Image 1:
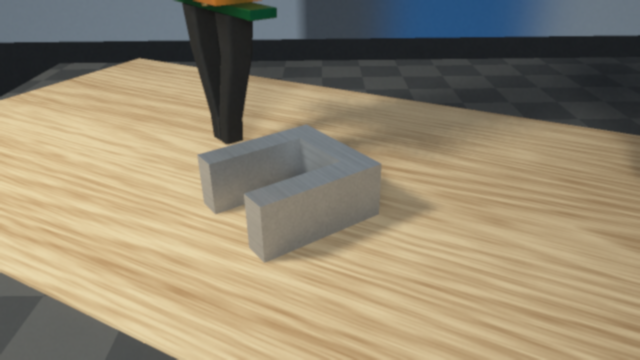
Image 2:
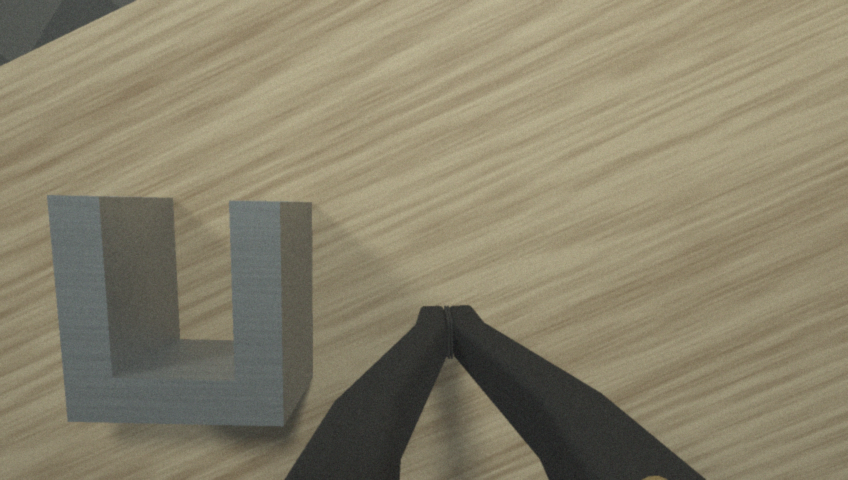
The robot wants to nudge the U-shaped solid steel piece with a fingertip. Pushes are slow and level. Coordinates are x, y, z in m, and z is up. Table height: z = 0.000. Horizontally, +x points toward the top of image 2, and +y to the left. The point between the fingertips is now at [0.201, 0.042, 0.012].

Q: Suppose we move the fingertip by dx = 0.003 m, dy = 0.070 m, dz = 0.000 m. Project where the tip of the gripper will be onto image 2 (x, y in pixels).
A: [272, 316]

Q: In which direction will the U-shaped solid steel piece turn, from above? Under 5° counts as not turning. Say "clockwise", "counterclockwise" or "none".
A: none
